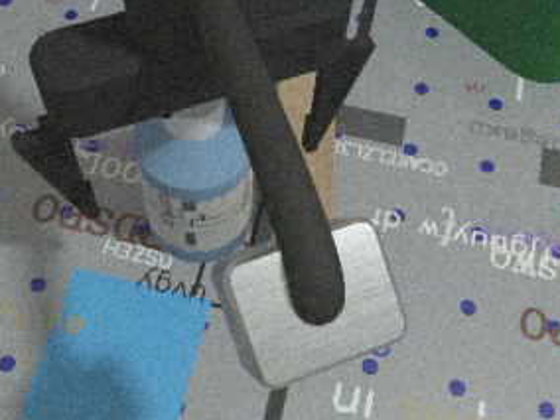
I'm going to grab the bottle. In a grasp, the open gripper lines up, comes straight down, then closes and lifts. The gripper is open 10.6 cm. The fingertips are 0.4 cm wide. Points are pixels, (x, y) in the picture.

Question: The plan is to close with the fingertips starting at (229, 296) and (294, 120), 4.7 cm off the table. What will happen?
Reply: The fingers miss it, and close on air.
